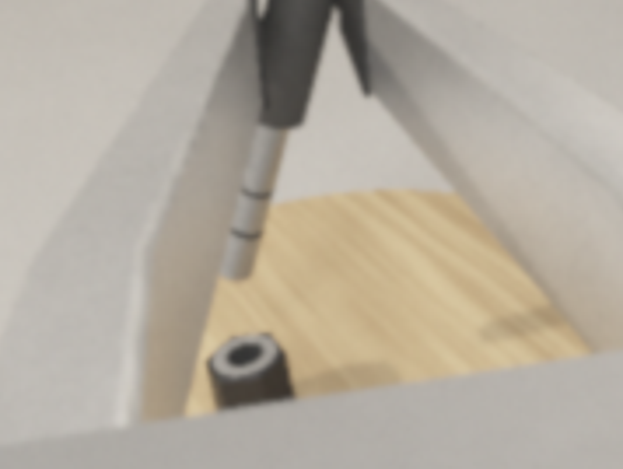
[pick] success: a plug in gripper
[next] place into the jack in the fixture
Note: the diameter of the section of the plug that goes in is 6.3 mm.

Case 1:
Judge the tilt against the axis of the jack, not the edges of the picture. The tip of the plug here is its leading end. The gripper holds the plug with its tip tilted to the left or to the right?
The tip is tilted to the left.
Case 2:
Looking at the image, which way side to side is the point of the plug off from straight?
Left
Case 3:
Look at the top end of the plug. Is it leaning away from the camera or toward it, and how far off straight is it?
Toward the camera, 10 degrees
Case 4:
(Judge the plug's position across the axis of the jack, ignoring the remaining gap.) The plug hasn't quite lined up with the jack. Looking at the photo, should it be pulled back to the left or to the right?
It should be pulled back to the left.
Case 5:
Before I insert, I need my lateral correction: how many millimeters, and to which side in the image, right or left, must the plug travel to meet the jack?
1.0 mm, left
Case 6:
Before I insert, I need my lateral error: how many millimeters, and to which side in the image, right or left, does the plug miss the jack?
1.0 mm, right
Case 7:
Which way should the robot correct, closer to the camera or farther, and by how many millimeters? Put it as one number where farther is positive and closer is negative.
-2.4 mm
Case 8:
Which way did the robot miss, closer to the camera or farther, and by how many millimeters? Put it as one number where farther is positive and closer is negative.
+2.4 mm
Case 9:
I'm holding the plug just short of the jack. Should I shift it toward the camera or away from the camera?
I should shift it toward the camera.
